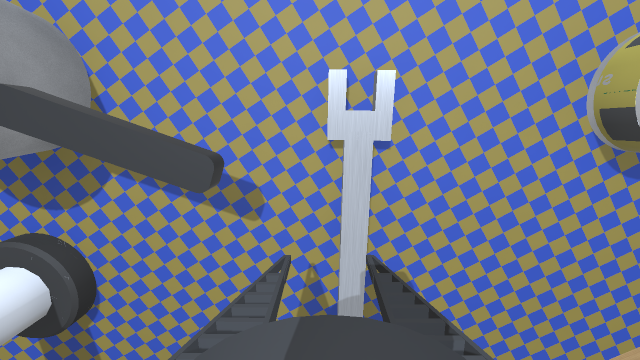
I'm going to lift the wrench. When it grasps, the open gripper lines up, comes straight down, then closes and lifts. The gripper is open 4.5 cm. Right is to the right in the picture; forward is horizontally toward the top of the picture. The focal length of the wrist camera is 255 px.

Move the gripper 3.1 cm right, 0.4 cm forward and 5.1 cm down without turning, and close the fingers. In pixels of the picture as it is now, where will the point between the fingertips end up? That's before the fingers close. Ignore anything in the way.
(366, 221)

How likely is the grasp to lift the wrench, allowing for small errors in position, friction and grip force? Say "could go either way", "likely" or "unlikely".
likely

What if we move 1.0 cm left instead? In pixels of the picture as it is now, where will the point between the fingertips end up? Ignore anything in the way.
(312, 258)

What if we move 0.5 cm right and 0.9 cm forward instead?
(336, 245)

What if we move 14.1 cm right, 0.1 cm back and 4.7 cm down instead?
(512, 230)

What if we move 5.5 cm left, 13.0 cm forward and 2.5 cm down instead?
(237, 35)
